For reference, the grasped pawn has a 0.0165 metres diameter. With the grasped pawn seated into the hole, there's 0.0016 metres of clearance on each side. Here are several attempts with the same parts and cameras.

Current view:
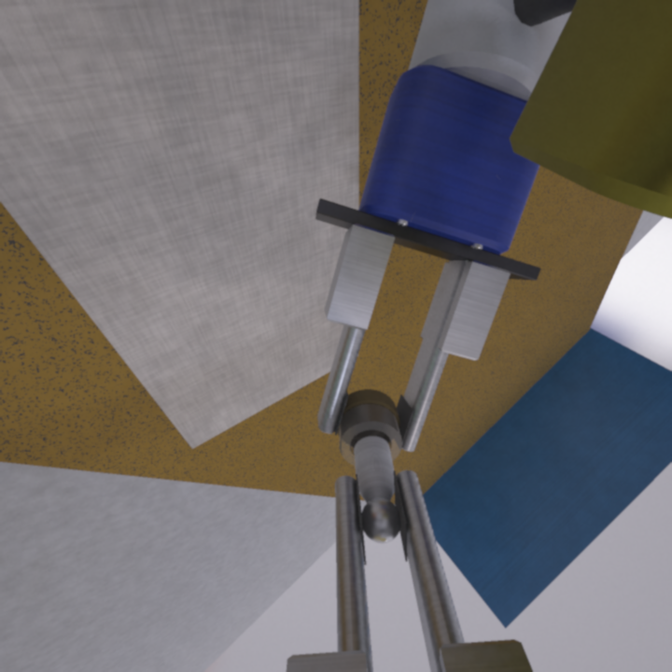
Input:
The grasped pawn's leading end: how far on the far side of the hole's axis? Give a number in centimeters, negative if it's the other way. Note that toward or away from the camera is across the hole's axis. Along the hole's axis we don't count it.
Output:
0.01

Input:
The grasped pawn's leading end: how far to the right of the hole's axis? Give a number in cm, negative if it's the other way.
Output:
0.03

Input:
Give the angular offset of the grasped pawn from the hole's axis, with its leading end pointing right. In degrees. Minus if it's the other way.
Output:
0.5

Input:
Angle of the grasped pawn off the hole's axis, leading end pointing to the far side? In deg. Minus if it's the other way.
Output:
0.5
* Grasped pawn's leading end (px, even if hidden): (371, 448)
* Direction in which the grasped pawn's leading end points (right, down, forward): [0.00, -0.43, 0.90]
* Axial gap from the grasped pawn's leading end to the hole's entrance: 0.18 cm

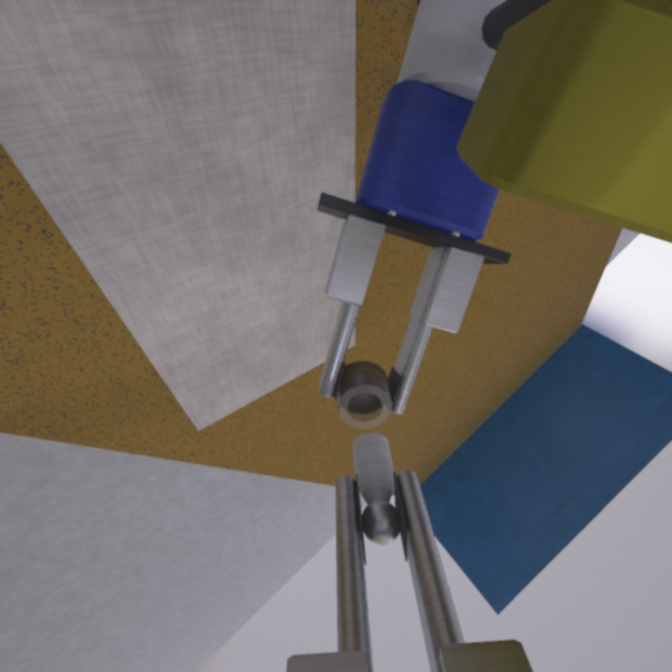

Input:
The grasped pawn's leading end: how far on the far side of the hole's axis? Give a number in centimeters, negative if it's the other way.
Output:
-0.20

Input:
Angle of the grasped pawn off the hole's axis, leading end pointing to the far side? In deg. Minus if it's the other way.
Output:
-6.8
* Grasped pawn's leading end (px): (370, 443)
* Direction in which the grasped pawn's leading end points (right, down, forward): [-0.02, -0.54, 0.84]
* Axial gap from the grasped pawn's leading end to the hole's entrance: 2.90 cm

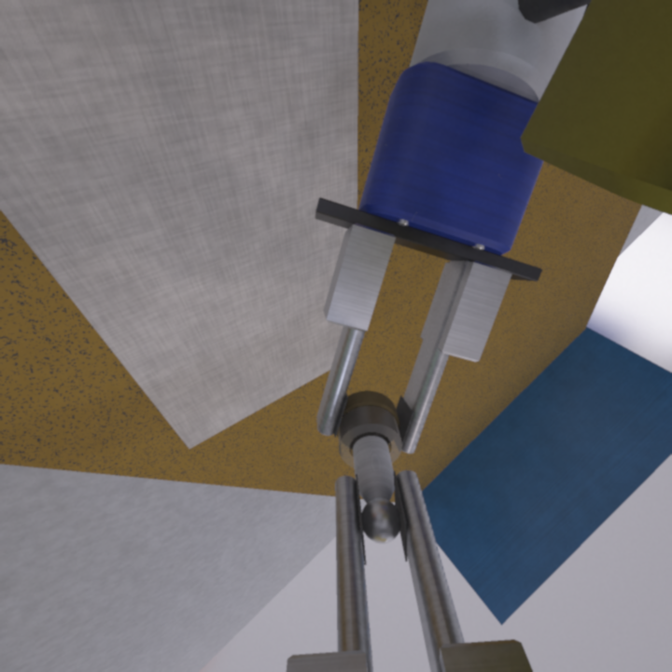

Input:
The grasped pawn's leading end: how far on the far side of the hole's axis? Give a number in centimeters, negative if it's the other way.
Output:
0.00

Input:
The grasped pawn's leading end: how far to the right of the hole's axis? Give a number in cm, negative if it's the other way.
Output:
0.00

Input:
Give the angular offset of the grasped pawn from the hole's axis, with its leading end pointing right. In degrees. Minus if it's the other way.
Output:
0.0

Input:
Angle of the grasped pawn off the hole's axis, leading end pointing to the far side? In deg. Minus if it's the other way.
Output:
0.0
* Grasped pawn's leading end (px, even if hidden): (370, 448)
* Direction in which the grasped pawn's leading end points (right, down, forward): [-0.01, -0.44, 0.90]
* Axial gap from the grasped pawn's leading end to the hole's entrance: 0.02 cm

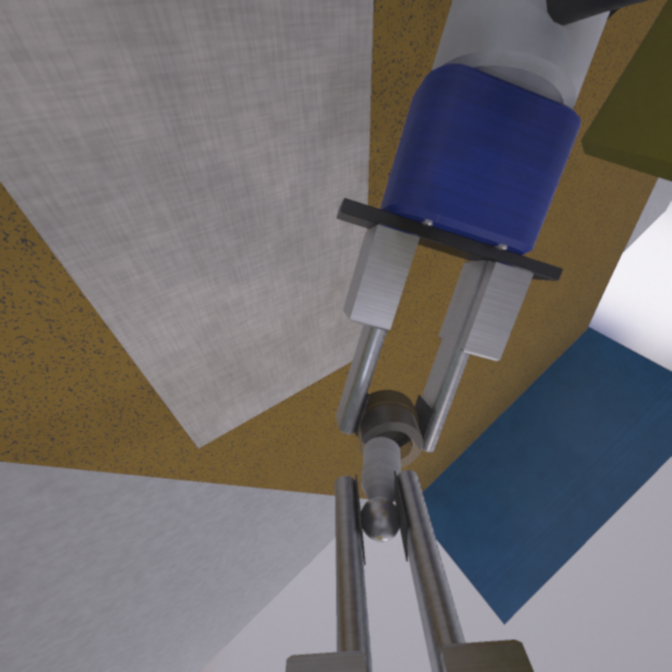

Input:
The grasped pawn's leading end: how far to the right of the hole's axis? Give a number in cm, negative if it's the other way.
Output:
-0.47

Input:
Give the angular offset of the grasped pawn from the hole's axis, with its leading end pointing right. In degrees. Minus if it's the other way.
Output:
8.5

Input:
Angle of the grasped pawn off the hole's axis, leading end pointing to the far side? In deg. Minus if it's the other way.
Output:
4.3
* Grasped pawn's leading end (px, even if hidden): (382, 450)
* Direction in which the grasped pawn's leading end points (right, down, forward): [0.15, -0.40, 0.91]
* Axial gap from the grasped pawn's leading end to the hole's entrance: 0.16 cm

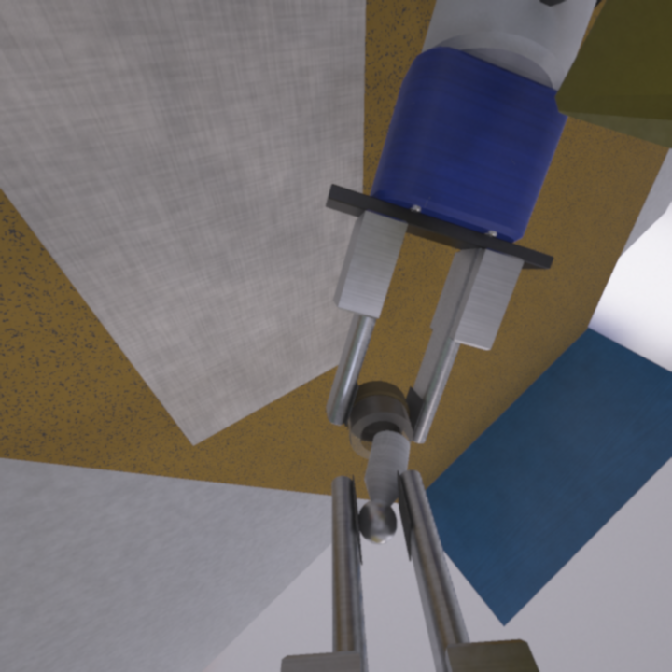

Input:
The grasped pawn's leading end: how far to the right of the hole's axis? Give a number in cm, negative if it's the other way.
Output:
0.43

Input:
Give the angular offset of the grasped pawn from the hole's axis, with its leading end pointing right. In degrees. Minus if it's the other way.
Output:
19.4

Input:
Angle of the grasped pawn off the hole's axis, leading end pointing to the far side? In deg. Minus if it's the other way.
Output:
-8.9
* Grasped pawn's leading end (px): (391, 441)
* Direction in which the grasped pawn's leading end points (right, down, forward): [0.28, -0.60, 0.75]
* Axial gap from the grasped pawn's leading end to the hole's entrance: 0.30 cm

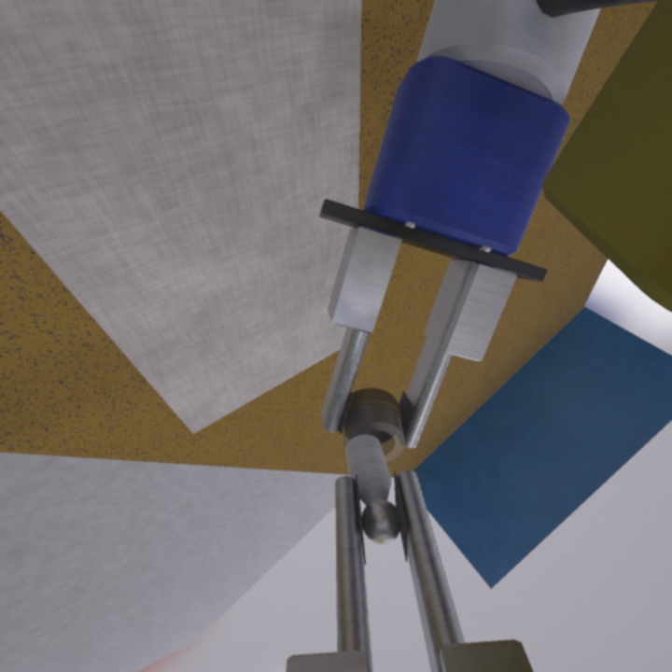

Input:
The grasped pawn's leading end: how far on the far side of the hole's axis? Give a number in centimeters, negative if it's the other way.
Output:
-0.45

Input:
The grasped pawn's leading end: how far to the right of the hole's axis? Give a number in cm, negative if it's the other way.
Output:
-0.57

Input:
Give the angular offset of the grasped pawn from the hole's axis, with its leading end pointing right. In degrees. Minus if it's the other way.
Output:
-6.0
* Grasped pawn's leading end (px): (362, 446)
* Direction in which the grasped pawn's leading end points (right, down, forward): [-0.13, -0.49, 0.86]
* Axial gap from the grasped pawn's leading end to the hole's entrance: 0.44 cm

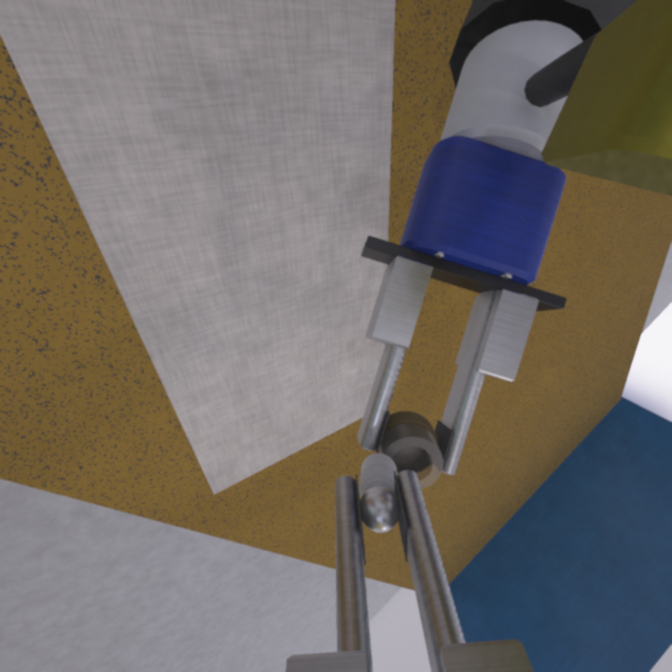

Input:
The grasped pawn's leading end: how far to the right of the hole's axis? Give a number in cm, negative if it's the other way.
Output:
-1.59

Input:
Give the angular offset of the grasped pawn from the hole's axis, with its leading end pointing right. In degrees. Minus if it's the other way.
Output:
1.2

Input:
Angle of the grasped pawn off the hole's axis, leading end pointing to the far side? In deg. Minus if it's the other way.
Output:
15.3
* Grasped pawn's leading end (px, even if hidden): (378, 470)
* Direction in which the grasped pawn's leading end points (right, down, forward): [0.13, 0.01, 0.99]
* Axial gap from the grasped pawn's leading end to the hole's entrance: 0.35 cm
